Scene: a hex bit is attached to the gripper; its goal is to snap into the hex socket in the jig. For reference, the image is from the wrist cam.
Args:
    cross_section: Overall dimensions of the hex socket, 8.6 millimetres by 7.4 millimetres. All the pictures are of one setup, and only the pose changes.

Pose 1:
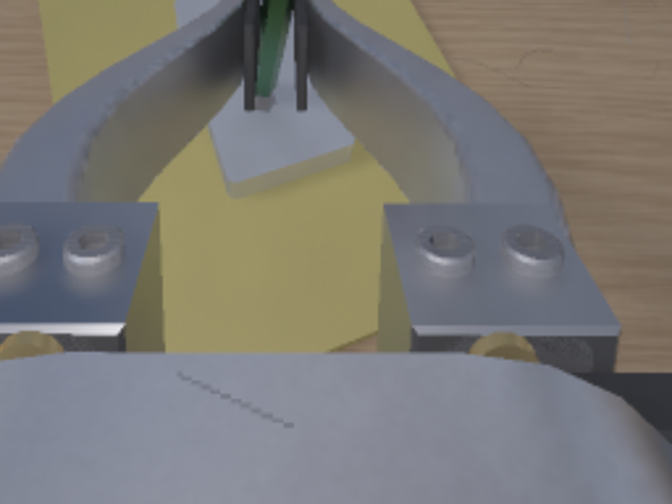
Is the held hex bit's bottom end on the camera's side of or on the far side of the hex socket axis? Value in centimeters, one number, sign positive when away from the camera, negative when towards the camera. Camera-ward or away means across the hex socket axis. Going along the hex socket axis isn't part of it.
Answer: +0.16

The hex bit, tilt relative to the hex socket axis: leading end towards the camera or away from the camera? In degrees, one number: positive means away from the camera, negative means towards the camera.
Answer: +10
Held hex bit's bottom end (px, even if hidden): (262, 86)
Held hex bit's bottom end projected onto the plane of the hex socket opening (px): (262, 94)
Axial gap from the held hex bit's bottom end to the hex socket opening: 0.49 cm

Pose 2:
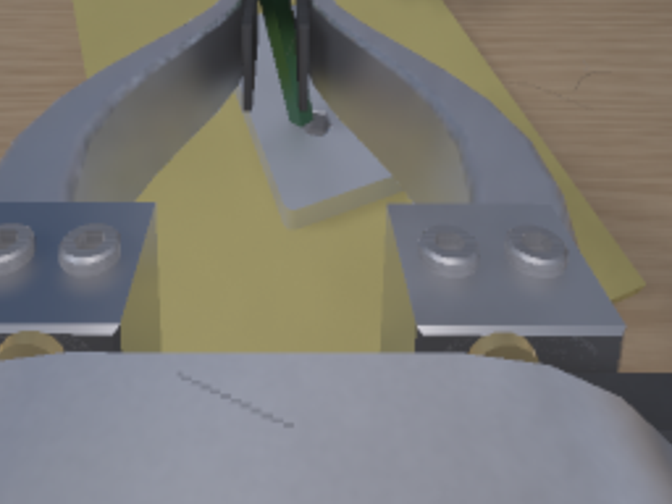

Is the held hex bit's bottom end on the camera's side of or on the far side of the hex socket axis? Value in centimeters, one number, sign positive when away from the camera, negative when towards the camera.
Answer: +0.06

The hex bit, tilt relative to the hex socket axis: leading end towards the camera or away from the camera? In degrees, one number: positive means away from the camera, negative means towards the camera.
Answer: +3
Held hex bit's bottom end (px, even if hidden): (301, 115)
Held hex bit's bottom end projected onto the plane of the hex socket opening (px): (301, 120)
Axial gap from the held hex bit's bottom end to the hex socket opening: 0.23 cm

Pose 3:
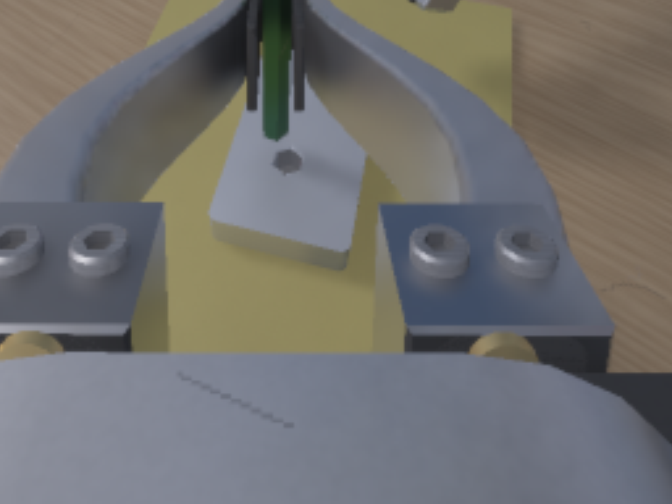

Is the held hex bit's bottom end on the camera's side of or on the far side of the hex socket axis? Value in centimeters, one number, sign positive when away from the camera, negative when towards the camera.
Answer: +0.35

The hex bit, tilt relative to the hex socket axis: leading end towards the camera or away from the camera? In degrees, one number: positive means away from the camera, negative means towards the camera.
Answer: -2
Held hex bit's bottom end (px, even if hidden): (274, 130)
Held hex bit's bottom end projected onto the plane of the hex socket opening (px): (274, 149)
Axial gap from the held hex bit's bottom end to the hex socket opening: 0.99 cm
